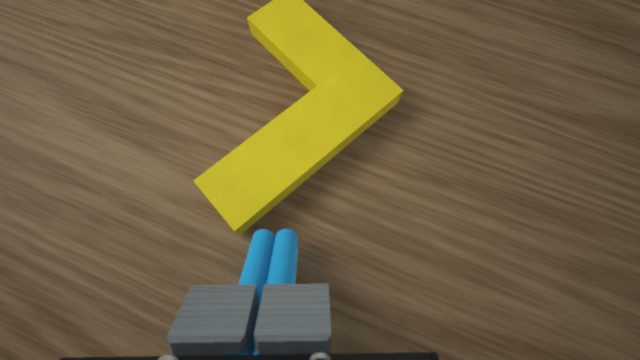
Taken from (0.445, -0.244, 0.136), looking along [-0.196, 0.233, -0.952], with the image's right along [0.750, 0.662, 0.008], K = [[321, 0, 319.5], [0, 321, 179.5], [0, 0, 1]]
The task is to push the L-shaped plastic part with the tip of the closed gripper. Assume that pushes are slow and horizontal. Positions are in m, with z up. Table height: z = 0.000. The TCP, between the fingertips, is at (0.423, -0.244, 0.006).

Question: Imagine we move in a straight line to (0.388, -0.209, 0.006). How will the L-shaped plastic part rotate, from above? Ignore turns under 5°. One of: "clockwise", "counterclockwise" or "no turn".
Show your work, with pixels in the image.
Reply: The push goes from (275, 244) to (271, 132).
In the image, it goes mostly up.
The center of mass is at (303, 102).
The push's line passes left of the center of mass.
Pushing up, left of the center of mass, turns it clockwise.
Answer: clockwise
